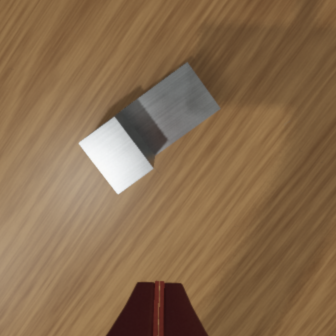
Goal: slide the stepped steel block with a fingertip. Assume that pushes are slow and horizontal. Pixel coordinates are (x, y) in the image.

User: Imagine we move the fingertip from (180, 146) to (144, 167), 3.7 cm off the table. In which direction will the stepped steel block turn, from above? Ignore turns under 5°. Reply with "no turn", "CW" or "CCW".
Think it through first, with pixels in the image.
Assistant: In the image, it goes mostly left.
The center of mass is at (140, 132).
The push's line passes below the center of mass.
Pushing left, below the center of mass, turns it clockwise.
Answer: CW
